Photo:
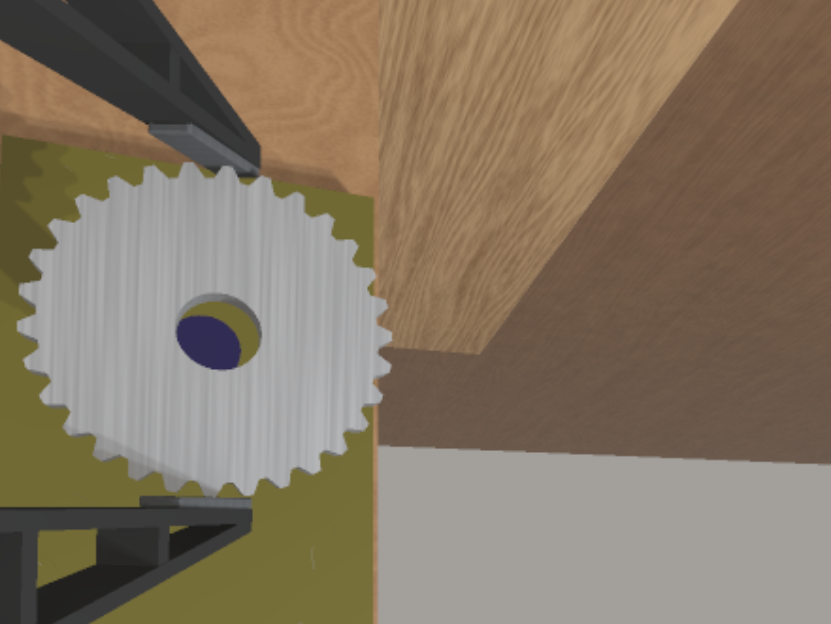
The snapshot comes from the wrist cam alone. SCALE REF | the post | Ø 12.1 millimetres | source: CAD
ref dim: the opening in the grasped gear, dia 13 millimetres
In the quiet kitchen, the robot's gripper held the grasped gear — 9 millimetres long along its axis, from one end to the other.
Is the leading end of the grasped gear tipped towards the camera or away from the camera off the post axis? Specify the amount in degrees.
Away, 8°
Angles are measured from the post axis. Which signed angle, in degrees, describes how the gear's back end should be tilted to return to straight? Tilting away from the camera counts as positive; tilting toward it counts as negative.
+8°
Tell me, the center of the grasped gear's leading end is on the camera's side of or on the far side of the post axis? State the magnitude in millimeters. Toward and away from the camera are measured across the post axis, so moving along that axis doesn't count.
0 mm
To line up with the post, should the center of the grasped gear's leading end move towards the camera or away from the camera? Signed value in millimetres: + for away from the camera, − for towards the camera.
0
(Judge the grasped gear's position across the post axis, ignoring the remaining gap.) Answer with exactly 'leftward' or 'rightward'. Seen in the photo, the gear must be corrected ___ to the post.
leftward
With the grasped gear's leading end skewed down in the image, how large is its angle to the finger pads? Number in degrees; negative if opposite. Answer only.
0
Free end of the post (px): (203, 347)
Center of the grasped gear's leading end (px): (218, 338)
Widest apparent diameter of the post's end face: 76 px
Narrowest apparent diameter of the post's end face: 64 px
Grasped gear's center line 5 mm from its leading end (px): (218, 334)
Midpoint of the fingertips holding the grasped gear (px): (237, 338)
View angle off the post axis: 15°
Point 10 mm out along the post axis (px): (205, 332)
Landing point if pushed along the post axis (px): (216, 348)
